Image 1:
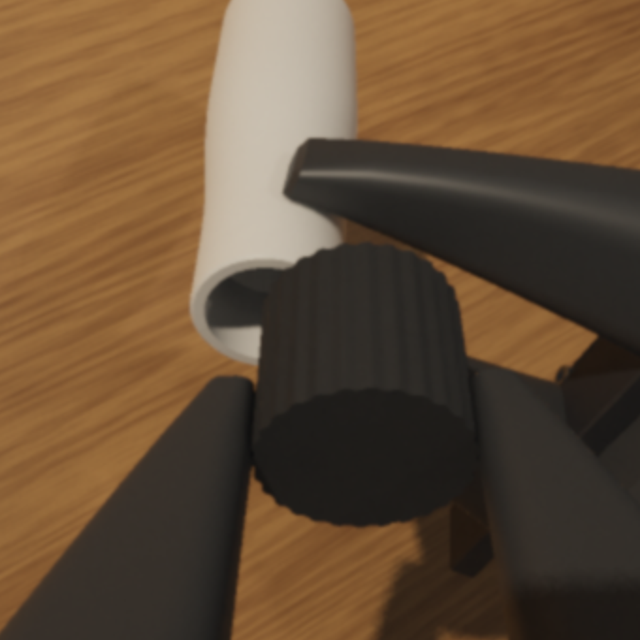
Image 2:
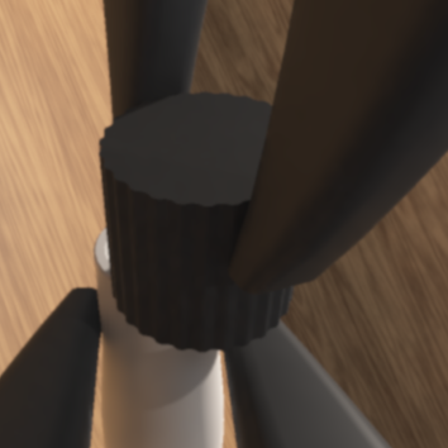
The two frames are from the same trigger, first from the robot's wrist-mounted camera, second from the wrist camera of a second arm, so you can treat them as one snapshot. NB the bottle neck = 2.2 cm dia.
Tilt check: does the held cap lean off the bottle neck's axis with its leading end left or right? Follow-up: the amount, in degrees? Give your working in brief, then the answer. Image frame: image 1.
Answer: Leading end at (361, 318)
20 mm back along its center line: (364, 431)
If it were straight, that would be at (364, 431)
The difference has a component of 0.0 px left
At about 8.11 px/mm, that's 0.0 / 8.11 = 0.0 mm
Its back end leans asin(0.0 / 20) = 0° that way
So: 0°
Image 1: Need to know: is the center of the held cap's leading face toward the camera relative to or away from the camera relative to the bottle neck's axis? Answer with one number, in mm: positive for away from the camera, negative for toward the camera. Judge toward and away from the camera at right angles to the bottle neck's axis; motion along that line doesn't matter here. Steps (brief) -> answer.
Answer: Image 1: leading end at (361, 318), bottle neck at (268, 315)
Image 2: leading end at (201, 282), bottle neck at (157, 245)
Let g be the gap along the axis, d the offset away from image 1's camera, and s the offset to the right in image 1
s ≈ 12.9 mm
In image 1 it looks -0.6 mm out along the axis: 0.7 g + 0.71 d - 0.05 s = -0.6
In image 2 it looks -5.8 mm out along the axis: 0.76 g - 0.24 d - 0.6 s = -5.8
Solving: g = 2.0 mm, d = -1.9 mm
So: -1.9
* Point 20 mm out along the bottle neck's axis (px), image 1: (260, 426)
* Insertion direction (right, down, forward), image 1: [-0.03, -0.69, 0.72]
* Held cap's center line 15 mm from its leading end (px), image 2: (204, 203)
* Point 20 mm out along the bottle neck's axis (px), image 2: (155, 143)
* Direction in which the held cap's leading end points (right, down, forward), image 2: [0.02, 0.76, 0.65]
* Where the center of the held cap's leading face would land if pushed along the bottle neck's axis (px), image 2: (201, 292)
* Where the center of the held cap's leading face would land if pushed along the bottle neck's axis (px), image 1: (361, 308)
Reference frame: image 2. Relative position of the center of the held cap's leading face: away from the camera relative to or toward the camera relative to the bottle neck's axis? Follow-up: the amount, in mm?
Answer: Toward, 11.0 mm
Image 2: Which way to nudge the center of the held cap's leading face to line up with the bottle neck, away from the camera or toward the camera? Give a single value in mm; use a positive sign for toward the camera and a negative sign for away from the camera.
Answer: -11.0
